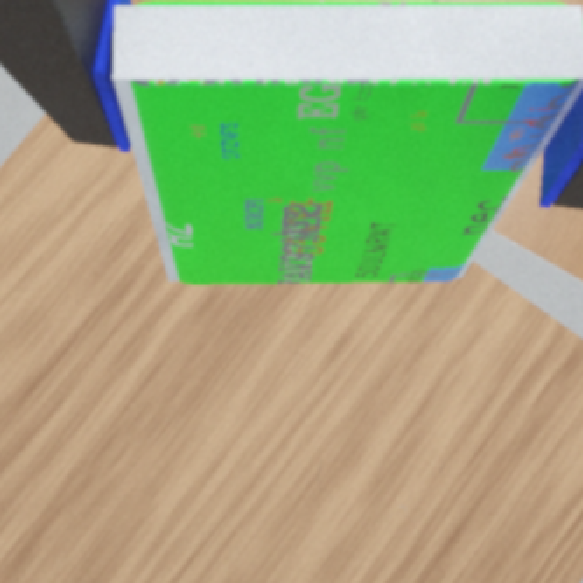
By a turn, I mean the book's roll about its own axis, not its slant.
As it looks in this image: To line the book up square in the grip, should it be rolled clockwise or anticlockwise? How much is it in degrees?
9° clockwise
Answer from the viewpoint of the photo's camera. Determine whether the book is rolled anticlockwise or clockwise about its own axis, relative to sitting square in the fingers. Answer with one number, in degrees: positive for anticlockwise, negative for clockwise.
9
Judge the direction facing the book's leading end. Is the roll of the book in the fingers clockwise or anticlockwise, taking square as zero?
clockwise
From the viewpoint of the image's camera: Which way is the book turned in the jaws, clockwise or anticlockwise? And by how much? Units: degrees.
9° anticlockwise
